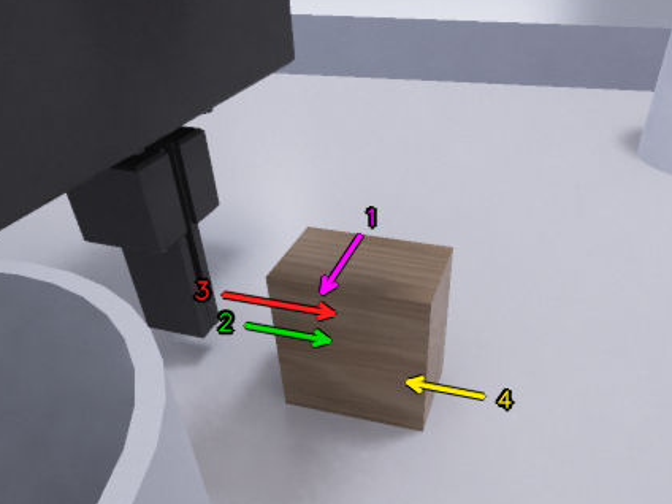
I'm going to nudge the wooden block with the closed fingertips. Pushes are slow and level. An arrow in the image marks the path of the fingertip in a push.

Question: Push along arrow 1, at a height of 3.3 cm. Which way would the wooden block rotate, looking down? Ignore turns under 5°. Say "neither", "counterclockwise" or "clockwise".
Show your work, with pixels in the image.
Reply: The push goes from (360, 236) to (323, 291).
In the image, it goes mostly down.
The center of mass is at (365, 329). Projected to the push's height, it's at (364, 307).
The push's line passes left of the center of mass.
Pushing down, left of the center of mass, turns it counterclockwise.
Answer: counterclockwise
